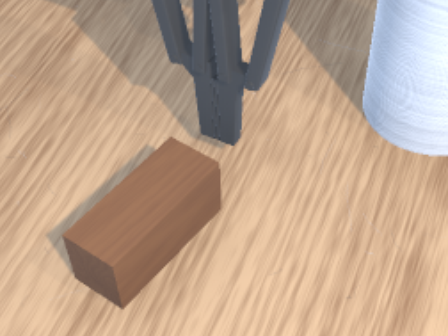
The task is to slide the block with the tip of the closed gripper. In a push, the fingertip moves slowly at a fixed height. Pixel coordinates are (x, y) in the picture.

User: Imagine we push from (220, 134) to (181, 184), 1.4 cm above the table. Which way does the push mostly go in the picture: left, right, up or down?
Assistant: down

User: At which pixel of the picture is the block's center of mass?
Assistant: (147, 220)

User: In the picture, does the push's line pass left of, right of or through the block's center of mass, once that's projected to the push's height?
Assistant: Through it

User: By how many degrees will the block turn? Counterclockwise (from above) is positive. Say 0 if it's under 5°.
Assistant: 0
